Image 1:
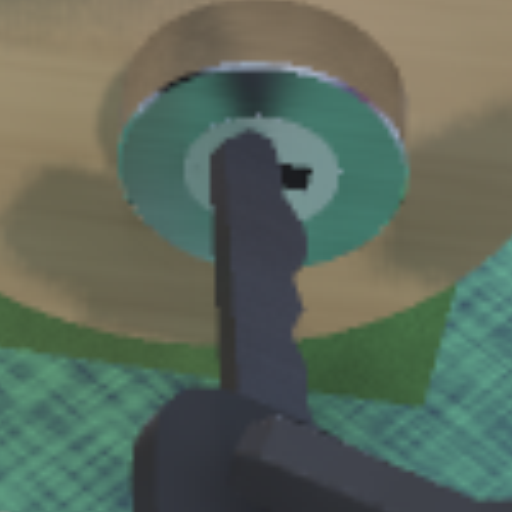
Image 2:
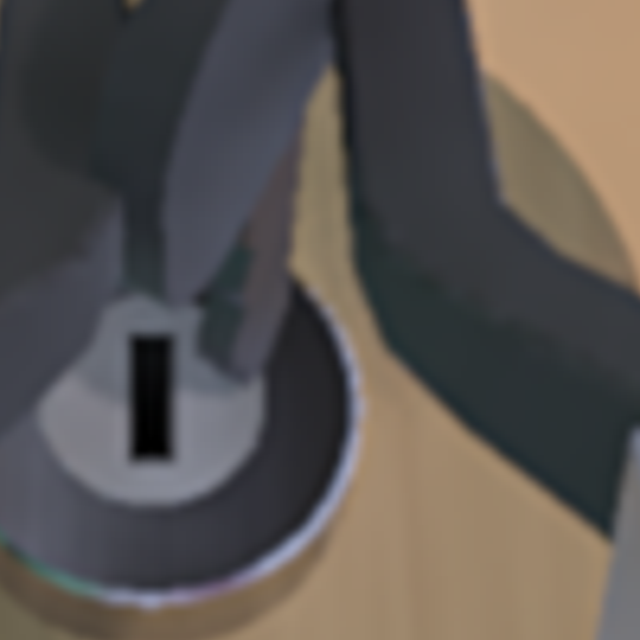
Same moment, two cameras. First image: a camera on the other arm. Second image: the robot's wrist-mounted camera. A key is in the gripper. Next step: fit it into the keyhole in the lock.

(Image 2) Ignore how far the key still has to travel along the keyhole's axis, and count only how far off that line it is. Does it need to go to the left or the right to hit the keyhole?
left

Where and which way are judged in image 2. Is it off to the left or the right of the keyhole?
right

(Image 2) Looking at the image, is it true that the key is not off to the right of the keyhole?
No

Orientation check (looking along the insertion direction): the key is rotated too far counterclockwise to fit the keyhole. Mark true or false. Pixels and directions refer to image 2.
False

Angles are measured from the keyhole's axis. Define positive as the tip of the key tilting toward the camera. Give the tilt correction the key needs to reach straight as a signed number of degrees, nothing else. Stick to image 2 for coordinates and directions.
5

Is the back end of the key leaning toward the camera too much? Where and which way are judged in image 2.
Yes

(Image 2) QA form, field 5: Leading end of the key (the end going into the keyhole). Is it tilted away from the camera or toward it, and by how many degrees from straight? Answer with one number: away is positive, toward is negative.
5°

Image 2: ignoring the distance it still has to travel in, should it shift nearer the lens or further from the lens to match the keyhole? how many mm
nearer the lens, 2 mm
